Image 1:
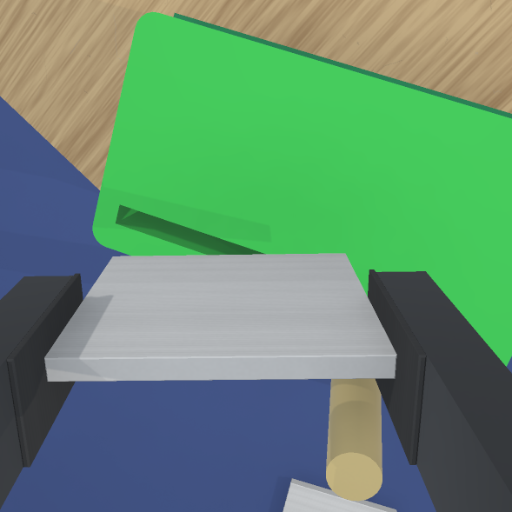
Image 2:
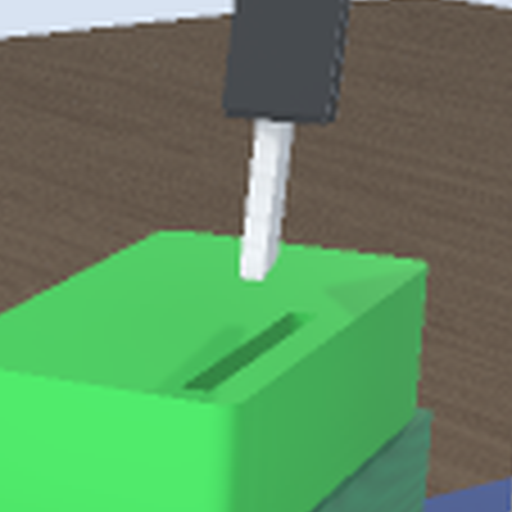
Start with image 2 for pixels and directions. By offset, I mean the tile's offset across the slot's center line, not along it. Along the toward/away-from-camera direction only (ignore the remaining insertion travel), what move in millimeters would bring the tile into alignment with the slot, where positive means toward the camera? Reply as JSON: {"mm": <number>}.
{"mm": 6.5}
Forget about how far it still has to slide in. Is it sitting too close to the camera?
No
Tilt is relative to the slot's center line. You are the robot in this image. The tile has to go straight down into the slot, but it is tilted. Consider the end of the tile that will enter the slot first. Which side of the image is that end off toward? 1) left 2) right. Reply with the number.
1
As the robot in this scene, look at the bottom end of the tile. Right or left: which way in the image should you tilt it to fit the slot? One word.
right
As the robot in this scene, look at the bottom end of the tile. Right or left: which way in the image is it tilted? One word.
left
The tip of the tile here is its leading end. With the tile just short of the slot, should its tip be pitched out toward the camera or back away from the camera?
Back away from the camera
